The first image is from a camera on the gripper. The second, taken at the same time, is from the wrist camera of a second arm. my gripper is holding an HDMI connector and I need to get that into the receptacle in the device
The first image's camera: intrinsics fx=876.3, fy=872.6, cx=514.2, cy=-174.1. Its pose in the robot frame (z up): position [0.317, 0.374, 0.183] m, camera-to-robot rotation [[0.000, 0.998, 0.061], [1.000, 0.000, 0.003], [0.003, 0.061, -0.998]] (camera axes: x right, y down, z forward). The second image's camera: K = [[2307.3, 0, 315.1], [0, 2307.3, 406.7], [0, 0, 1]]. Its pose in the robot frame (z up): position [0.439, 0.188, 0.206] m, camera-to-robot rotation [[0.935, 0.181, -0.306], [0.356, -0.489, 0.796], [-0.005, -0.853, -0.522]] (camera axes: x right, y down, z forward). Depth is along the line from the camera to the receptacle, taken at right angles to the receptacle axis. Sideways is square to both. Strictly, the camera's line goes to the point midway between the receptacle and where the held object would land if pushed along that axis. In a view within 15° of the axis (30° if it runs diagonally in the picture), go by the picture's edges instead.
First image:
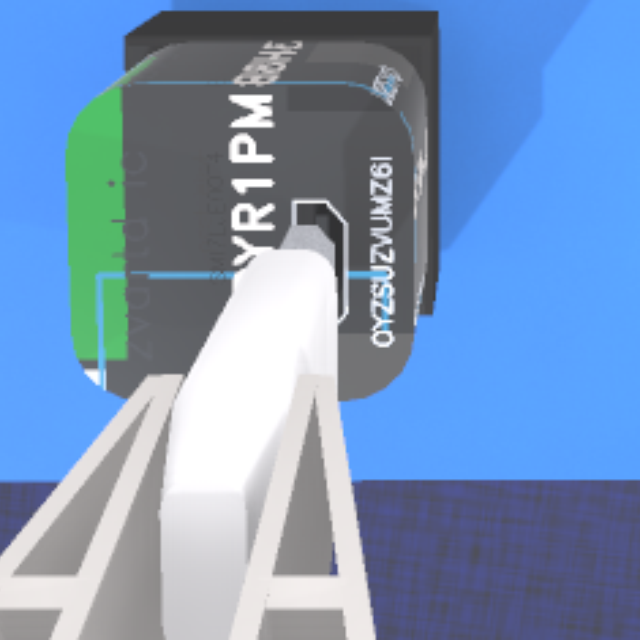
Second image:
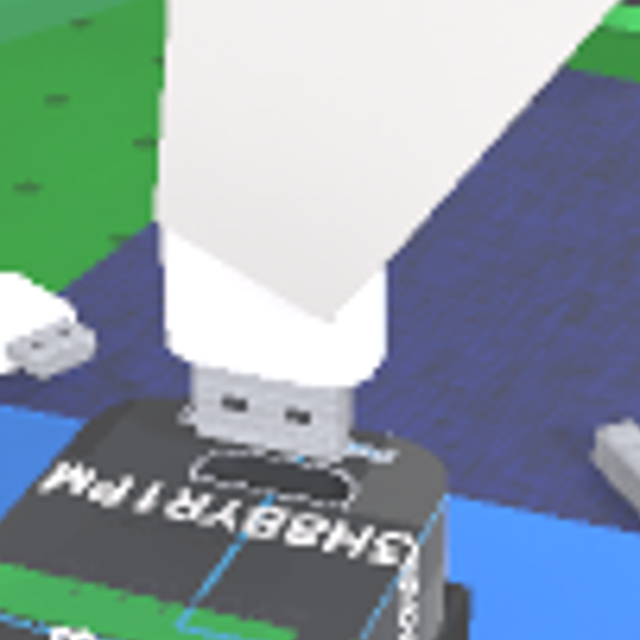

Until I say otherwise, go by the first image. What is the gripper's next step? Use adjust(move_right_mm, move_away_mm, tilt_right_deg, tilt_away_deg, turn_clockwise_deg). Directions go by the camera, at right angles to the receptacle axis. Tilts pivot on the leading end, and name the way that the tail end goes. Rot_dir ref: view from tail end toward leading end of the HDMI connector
adjust(-0.1, 0.2, 0, 0, 0)
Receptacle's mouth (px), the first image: [320, 268]
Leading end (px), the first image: [314, 288]
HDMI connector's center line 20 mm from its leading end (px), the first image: [258, 431]
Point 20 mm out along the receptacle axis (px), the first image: [270, 398]
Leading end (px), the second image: [276, 438]
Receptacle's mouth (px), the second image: [277, 476]
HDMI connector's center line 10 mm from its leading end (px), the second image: [274, 343]
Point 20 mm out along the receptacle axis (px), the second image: [273, 284]
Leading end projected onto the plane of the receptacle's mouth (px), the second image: [276, 474]
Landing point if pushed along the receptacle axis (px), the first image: [322, 267]
